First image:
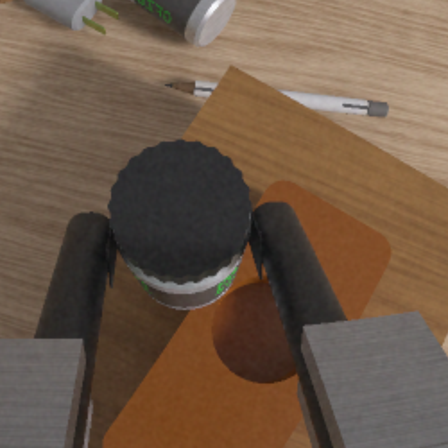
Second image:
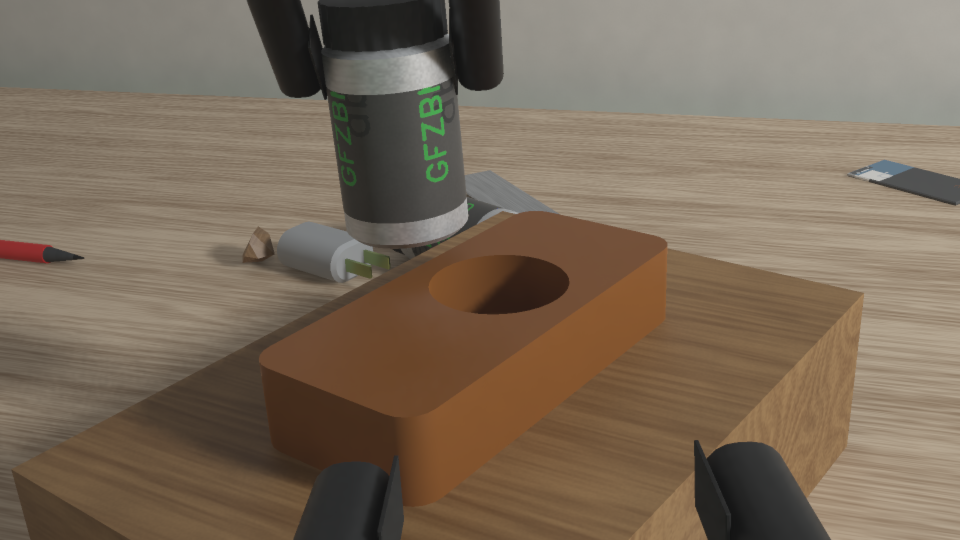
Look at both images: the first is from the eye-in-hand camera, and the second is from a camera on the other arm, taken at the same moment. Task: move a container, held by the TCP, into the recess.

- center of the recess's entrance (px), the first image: [267, 329]
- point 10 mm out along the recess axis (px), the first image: [271, 327]
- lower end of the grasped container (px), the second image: [408, 227]
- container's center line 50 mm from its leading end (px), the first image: [182, 225]
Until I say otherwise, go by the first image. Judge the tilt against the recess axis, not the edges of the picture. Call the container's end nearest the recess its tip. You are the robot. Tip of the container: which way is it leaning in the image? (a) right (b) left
a
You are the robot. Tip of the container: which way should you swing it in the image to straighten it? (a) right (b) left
b
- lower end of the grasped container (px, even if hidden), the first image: [186, 258]
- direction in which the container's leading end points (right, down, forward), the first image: [0.09, 0.42, 0.90]
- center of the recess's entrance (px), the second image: [498, 282]
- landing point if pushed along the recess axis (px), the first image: [185, 261]
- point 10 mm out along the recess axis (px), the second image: [497, 250]
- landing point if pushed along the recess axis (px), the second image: [409, 248]
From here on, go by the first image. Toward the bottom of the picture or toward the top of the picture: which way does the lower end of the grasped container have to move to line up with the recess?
down
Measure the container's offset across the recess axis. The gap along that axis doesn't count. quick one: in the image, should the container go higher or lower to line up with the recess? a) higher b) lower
b
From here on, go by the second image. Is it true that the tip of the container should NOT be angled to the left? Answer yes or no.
no
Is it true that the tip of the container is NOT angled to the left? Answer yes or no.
yes
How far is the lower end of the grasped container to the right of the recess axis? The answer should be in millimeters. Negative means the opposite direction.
-25.9
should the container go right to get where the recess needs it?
yes
